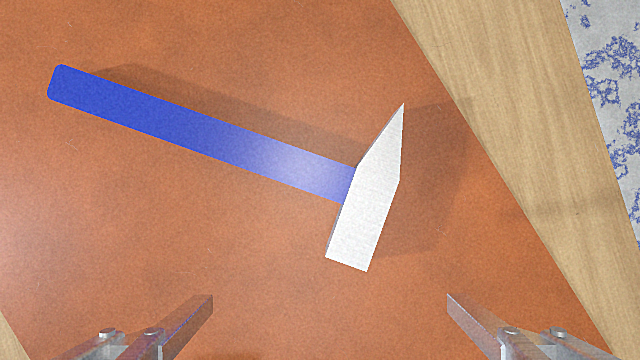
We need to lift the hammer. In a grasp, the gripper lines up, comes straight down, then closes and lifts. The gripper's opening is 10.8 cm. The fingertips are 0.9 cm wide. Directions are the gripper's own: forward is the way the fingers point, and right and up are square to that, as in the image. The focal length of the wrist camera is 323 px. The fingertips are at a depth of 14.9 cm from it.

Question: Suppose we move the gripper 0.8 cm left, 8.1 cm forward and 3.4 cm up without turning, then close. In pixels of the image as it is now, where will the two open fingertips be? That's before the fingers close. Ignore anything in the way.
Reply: (240, 213) and (392, 211)

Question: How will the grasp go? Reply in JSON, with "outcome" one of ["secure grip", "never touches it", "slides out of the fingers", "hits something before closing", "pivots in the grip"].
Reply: {"outcome": "pivots in the grip"}

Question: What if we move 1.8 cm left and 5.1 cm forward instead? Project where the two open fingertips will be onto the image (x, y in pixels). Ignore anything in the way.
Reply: (213, 272) and (387, 271)

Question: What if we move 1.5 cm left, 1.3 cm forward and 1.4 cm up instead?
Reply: (193, 266) and (407, 265)

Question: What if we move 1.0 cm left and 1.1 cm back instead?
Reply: (181, 314) and (433, 313)

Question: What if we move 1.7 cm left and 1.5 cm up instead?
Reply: (176, 272) and (409, 270)

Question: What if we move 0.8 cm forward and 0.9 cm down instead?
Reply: (218, 316) and (441, 315)

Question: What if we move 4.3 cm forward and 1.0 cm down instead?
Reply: (238, 293) and (420, 292)
